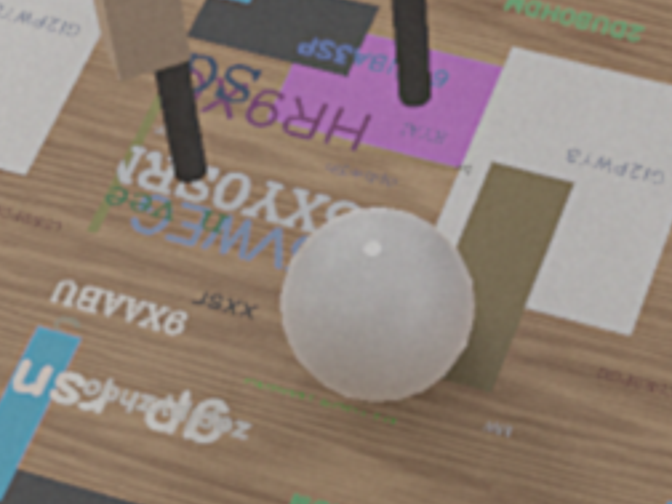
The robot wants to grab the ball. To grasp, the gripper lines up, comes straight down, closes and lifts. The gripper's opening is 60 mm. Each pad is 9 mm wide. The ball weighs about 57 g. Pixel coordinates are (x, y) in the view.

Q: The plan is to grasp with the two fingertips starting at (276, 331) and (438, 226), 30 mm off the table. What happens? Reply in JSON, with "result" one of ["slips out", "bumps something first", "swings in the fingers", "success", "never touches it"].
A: {"result": "success"}
